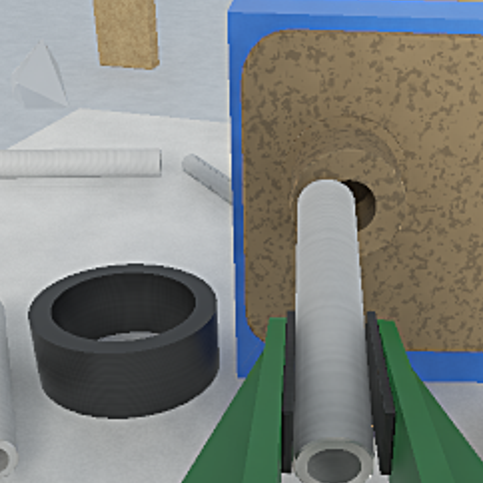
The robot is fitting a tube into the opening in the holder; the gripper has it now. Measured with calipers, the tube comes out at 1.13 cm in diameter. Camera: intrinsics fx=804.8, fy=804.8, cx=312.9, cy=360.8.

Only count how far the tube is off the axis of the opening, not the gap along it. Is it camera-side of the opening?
Yes.
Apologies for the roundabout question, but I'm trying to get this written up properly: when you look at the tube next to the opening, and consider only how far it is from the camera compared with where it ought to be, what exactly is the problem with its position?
It's too close to the camera
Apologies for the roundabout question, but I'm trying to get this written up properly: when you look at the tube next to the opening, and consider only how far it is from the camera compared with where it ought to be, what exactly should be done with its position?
Move it farther from the camera
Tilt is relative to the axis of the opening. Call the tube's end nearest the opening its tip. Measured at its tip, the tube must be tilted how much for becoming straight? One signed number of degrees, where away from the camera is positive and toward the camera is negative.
+9°
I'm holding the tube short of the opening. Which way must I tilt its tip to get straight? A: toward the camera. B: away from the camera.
B
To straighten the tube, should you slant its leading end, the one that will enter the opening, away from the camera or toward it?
away
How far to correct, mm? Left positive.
-4 mm
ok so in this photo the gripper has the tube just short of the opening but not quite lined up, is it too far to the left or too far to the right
too far to the left
